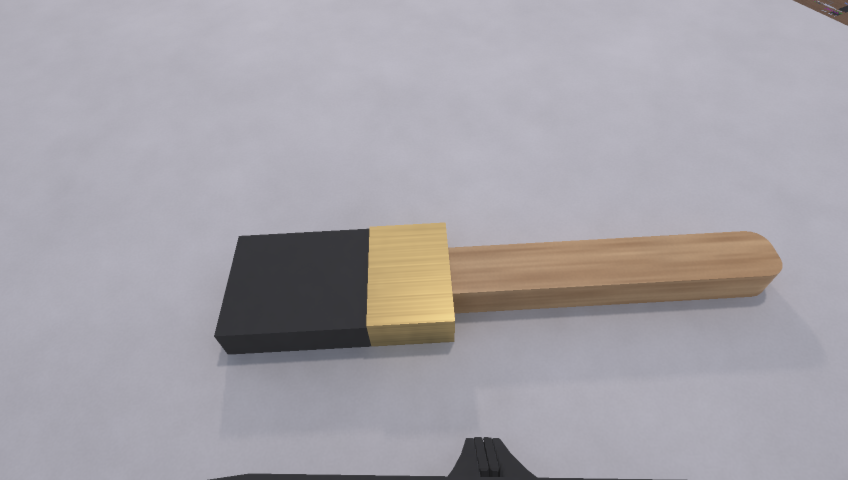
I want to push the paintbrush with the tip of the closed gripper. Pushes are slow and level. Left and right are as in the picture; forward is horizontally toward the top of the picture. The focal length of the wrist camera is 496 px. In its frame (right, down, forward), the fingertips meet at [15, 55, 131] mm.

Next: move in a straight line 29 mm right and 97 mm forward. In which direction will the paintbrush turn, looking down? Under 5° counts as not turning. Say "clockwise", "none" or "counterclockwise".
counterclockwise
